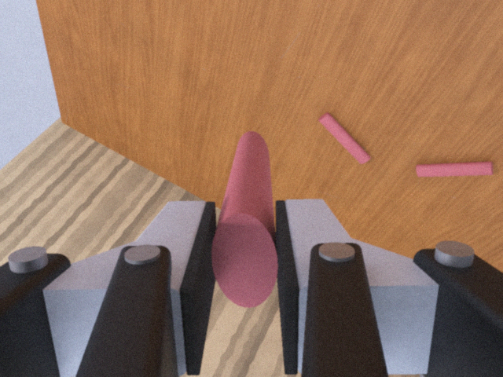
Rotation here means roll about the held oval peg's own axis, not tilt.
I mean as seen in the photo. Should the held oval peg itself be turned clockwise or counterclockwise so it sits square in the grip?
clockwise

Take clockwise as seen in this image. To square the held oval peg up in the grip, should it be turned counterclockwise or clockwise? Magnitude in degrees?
clockwise, 5°

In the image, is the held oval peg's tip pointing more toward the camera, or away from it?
away
